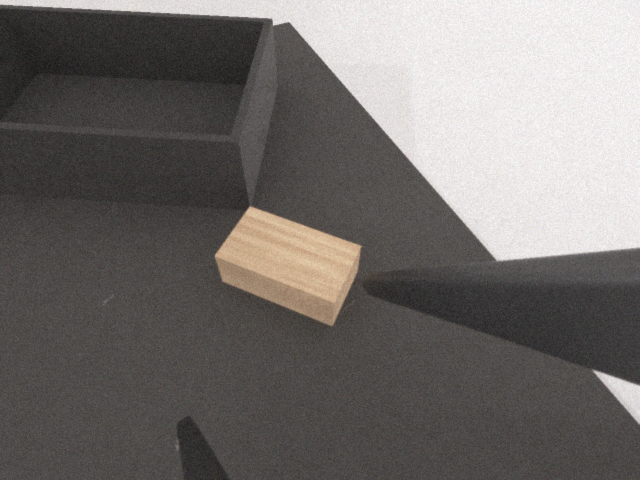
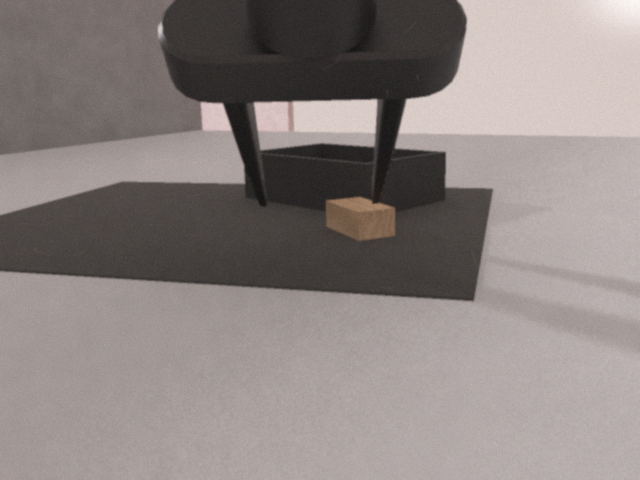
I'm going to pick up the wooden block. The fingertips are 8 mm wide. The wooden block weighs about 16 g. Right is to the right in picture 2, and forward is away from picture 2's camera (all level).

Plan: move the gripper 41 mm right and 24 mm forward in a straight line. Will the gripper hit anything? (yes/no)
no
